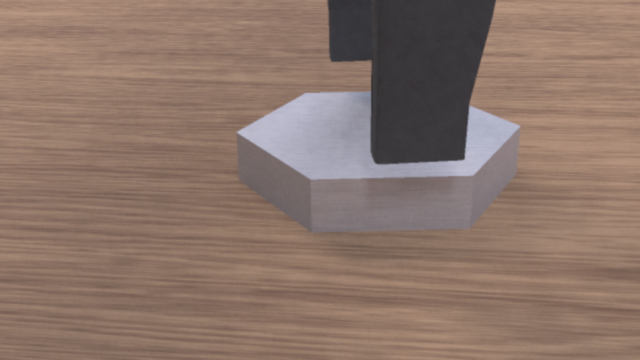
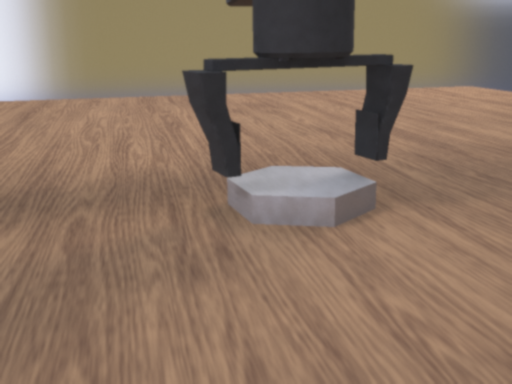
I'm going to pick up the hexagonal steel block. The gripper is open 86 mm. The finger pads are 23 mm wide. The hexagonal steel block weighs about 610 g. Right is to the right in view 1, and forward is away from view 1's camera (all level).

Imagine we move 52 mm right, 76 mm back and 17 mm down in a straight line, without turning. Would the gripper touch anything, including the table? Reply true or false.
true
